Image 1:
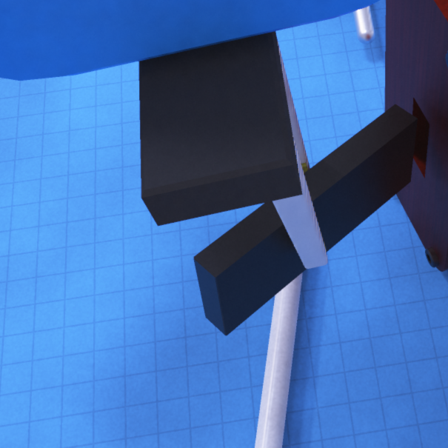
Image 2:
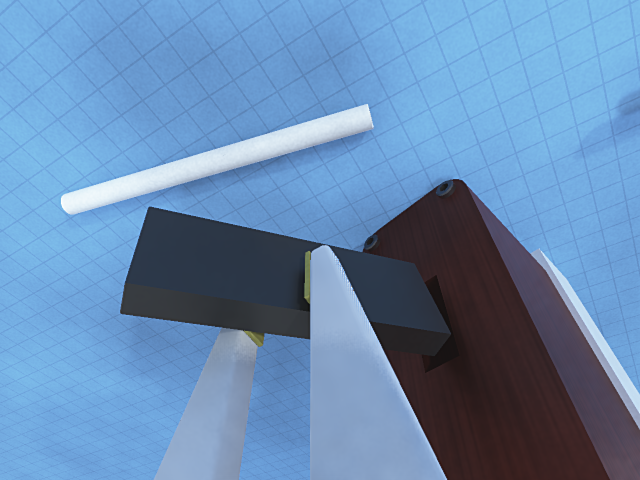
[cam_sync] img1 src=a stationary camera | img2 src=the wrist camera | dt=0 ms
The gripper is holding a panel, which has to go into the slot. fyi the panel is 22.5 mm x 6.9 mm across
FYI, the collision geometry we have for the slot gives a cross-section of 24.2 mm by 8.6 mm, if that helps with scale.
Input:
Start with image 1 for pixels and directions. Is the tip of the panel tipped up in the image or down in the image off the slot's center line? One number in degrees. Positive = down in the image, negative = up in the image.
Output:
-15
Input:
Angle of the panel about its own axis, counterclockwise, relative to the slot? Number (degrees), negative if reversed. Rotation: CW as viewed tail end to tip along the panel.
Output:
7
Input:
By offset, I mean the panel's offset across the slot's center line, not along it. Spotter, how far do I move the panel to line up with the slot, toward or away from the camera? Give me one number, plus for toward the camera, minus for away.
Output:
+1.5 mm
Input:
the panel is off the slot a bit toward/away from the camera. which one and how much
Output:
away, 1.5 mm
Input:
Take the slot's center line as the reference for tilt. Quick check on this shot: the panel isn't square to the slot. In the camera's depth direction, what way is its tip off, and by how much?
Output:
Away from the camera, 20°
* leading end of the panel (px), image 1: (403, 143)
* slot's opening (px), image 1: (419, 139)
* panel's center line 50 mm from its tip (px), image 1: (251, 265)
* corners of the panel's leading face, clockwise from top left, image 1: (395, 103), (418, 118), (411, 181), (390, 167)
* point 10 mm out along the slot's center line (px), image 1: (381, 153)
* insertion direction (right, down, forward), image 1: [0.92, -0.35, 0.19]
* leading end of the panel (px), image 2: (424, 306)
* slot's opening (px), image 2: (431, 320)
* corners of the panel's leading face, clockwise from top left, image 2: (415, 263), (452, 334), (435, 356), (402, 284)
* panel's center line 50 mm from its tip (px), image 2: (200, 266)
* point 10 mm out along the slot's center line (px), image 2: (403, 298)
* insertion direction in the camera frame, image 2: [0.71, 0.56, 0.42]
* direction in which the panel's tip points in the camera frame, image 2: [0.92, 0.20, 0.33]
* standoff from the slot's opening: 0.0037 m
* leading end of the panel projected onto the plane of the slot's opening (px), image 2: (434, 314)
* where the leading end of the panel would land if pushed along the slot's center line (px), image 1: (417, 138)
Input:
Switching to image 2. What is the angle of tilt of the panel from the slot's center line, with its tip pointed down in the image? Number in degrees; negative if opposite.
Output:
-25
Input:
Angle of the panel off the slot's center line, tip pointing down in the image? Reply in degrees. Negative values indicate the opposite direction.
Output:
-25
